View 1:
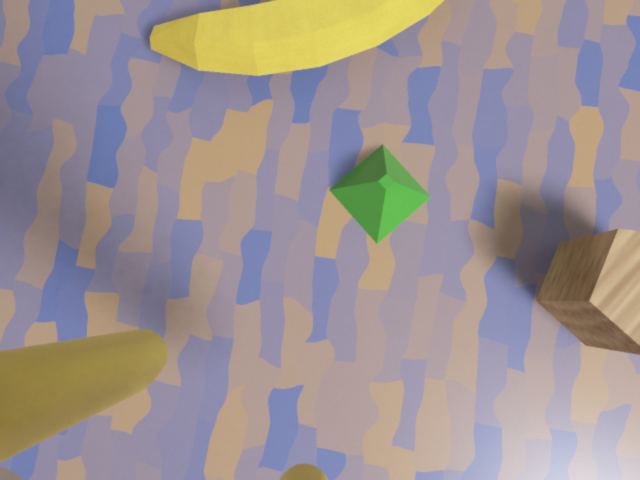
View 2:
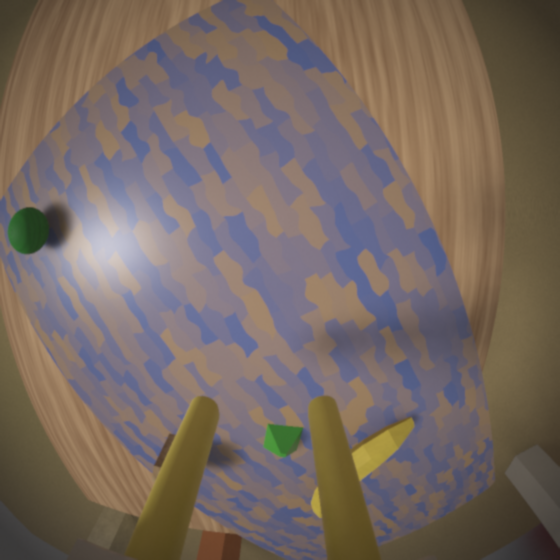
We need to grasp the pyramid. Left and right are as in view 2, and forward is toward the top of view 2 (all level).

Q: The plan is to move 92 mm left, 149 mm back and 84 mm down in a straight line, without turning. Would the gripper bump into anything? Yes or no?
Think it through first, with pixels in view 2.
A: Path of the gripper's tip: (263, 411) to (184, 461)
Height above the table: 78 mm to -7 mm
After 120 mm, a finger hits the pentagonal wooden block at (166, 468).
Answer: Yes
